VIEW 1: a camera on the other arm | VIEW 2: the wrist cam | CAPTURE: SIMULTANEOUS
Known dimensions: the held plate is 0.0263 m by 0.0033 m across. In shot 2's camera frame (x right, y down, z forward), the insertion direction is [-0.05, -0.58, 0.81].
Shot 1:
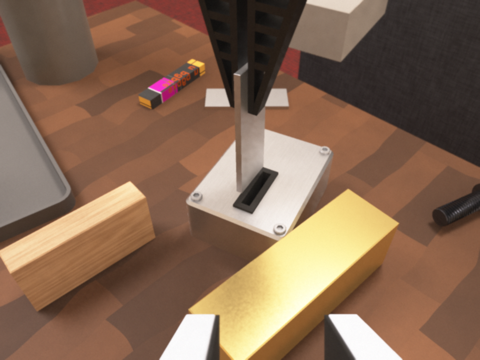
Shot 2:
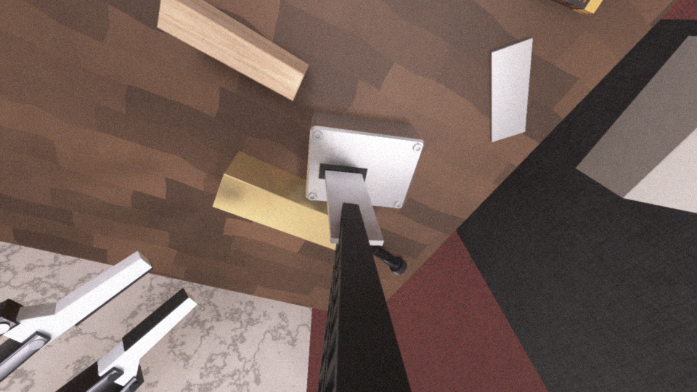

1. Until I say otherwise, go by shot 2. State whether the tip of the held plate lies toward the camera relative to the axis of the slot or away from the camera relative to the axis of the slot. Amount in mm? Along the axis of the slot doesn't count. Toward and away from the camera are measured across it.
4 mm toward
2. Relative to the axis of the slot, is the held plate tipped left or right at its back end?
right
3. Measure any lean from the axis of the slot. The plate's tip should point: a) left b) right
b
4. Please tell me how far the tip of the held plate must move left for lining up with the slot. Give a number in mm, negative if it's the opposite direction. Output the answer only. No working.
0
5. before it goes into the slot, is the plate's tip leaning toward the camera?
no
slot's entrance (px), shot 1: [256, 187]
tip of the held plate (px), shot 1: [250, 178]
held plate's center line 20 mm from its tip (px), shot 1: [250, 149]
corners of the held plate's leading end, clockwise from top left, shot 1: [258, 164], [263, 166], [241, 193], [236, 191]
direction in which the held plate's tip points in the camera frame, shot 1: [0.01, 0.75, 0.66]
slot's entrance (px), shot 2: [342, 174]
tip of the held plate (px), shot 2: [343, 173]
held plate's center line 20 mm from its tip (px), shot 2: [346, 188]
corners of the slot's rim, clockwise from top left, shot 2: [324, 169], [362, 173], [360, 179], [323, 175]
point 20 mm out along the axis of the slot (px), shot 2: [343, 189]
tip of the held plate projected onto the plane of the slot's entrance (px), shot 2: [343, 169]
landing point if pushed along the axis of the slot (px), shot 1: [250, 186]
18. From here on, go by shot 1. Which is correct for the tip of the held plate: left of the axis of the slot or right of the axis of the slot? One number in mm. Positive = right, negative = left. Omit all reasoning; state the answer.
-4
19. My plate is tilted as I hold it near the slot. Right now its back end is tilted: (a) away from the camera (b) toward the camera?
a
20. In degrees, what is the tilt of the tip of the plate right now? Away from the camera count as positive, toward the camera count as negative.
-4.1°
